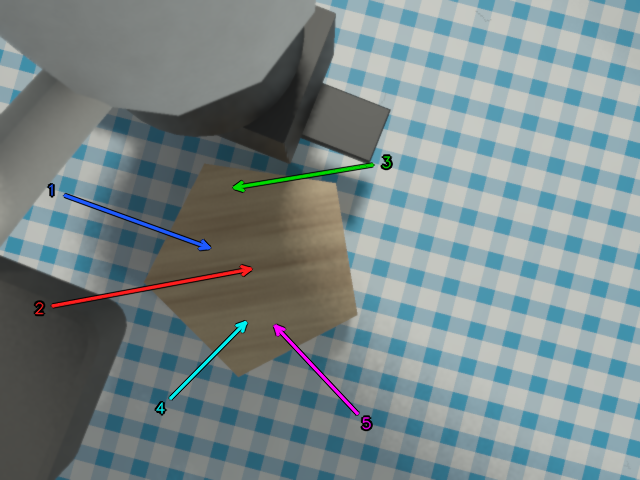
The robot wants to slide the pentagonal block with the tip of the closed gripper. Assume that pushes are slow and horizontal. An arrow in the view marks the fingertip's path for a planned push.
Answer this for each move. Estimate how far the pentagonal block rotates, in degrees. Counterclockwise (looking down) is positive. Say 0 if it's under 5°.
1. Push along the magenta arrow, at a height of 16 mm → -15
